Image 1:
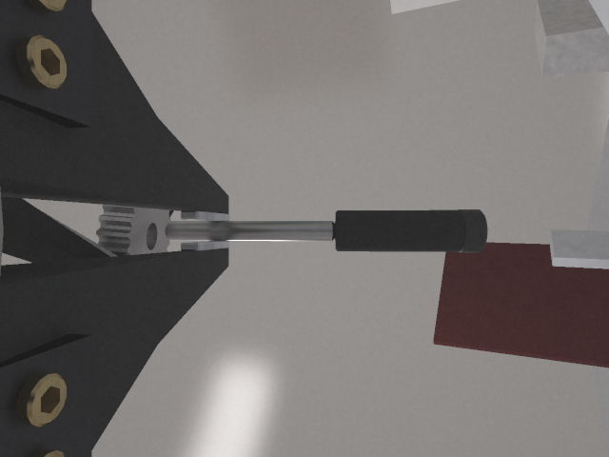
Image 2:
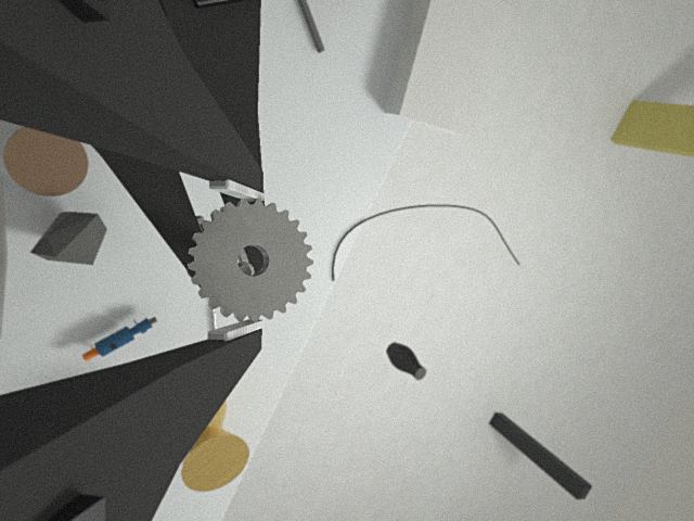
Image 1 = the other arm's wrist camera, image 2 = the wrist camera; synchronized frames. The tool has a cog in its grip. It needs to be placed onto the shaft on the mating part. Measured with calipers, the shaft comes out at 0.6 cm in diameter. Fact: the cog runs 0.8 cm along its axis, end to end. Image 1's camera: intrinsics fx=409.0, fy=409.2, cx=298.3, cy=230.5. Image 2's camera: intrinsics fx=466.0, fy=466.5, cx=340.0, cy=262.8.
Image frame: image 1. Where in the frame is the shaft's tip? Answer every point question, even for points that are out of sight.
[167, 230]
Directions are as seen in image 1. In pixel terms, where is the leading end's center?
[152, 236]
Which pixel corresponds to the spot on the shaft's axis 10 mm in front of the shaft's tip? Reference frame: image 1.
[135, 230]
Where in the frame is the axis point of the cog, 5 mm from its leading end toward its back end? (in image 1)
[135, 235]
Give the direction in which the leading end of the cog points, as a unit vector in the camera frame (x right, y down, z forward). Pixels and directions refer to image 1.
[1.00, 0.08, -0.03]
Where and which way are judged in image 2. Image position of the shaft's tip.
[244, 272]
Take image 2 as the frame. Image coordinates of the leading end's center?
[248, 260]
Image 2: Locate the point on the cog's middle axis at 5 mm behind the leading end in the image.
[251, 260]
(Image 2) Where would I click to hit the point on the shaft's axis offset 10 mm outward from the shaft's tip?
[253, 273]
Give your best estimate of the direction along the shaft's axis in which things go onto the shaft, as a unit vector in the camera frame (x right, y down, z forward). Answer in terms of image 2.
[-0.41, -0.01, 0.91]
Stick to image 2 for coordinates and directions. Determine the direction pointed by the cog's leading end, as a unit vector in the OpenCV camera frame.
[-0.33, -0.01, 0.94]
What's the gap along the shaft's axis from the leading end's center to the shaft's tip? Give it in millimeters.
3.5 mm
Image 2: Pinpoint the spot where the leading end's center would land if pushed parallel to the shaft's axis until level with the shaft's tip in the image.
[245, 260]
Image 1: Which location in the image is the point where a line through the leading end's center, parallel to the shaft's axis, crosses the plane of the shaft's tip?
[163, 236]
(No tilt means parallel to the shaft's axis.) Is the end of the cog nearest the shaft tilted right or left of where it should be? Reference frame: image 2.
right
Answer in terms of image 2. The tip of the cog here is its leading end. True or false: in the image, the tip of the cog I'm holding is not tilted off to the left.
True
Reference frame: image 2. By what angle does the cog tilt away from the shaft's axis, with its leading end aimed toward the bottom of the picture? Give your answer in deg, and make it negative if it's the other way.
0
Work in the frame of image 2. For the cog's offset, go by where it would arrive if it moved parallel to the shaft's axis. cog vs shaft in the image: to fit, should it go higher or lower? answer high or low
low
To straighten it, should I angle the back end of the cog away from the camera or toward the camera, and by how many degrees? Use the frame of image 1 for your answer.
Away from the camera, 2 degrees
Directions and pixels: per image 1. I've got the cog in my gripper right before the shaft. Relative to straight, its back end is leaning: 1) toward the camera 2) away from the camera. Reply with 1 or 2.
1
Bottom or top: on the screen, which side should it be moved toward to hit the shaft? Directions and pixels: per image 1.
top
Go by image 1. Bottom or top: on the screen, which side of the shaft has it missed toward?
bottom
